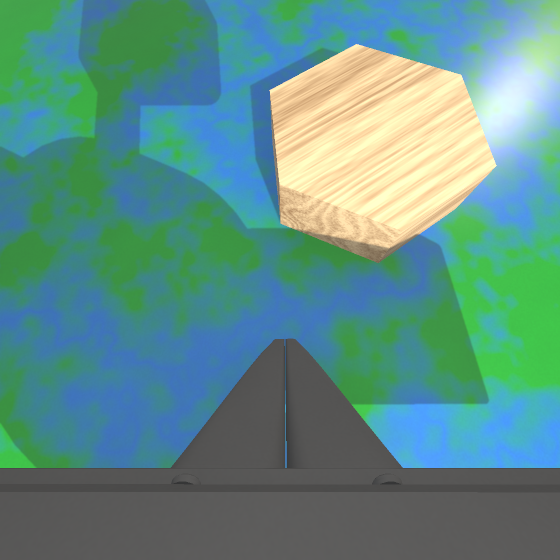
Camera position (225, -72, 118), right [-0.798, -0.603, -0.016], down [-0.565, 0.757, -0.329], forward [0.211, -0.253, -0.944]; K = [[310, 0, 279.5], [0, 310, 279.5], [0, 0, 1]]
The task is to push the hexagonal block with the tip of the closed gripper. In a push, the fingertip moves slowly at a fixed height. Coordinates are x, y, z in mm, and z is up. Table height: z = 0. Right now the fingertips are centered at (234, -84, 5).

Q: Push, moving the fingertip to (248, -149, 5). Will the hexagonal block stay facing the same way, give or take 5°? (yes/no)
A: yes

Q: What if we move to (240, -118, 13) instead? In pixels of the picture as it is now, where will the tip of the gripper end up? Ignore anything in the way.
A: (325, 256)

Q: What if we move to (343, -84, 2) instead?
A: (85, 193)

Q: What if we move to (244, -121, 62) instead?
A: (344, 149)

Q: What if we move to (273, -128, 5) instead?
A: (273, 202)

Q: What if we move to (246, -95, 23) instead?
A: (273, 284)
